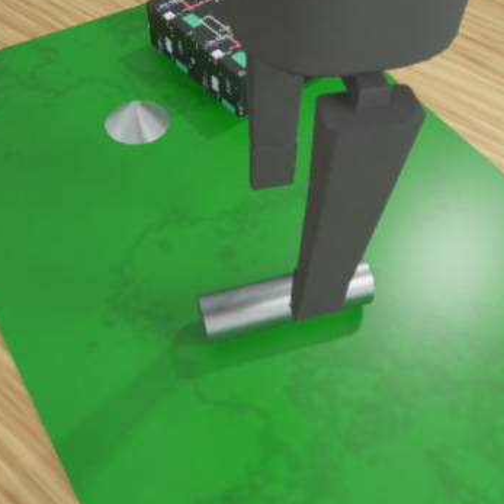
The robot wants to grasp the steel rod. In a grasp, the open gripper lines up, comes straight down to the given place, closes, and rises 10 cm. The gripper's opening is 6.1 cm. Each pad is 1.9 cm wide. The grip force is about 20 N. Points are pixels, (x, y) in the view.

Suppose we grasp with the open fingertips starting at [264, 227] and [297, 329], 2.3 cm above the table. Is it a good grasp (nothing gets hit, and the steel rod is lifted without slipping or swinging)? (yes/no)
no
